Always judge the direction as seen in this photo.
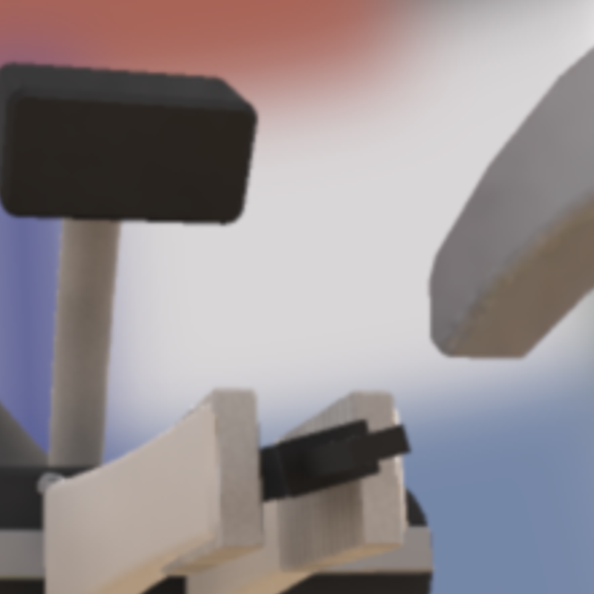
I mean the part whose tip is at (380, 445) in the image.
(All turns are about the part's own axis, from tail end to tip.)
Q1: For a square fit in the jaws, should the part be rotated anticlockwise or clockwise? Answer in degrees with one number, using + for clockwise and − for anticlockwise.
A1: 15
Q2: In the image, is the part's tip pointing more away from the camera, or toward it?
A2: toward
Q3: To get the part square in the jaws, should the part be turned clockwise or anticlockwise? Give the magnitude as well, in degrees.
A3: clockwise, 15°
